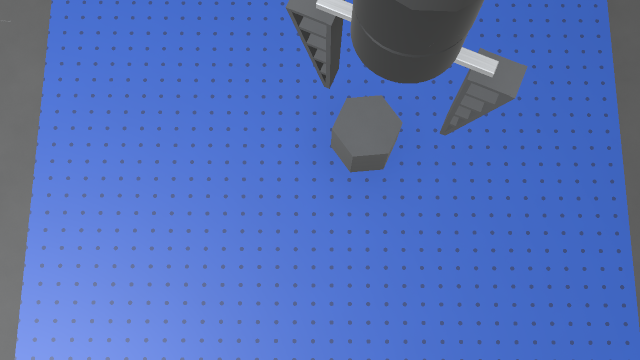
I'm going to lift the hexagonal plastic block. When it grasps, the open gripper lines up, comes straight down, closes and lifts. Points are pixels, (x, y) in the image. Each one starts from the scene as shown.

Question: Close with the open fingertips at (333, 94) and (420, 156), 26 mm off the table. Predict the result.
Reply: It's held firmly, and lifts cleanly.

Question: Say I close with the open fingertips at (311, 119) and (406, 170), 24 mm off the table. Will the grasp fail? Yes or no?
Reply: No

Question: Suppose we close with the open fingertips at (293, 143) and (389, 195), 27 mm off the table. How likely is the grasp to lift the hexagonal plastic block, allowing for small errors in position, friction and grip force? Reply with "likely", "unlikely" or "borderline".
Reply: unlikely

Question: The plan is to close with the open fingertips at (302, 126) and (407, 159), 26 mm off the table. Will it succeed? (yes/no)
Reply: yes

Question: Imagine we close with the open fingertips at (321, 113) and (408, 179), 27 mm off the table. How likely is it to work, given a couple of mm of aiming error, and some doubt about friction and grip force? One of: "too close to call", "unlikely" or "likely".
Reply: likely

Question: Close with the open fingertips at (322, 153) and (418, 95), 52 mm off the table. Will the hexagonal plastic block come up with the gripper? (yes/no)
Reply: no
